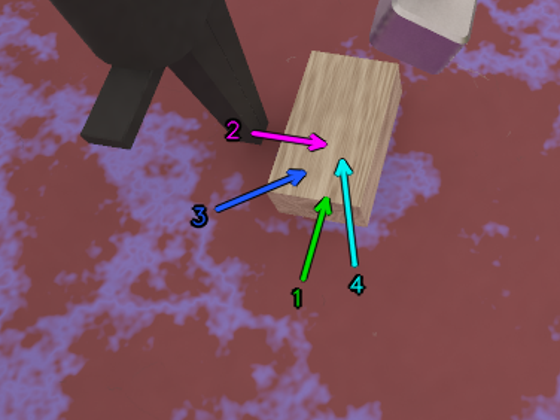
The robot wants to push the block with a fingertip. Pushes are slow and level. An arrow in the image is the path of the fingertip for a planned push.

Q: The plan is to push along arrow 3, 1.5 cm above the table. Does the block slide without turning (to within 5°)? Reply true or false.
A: false
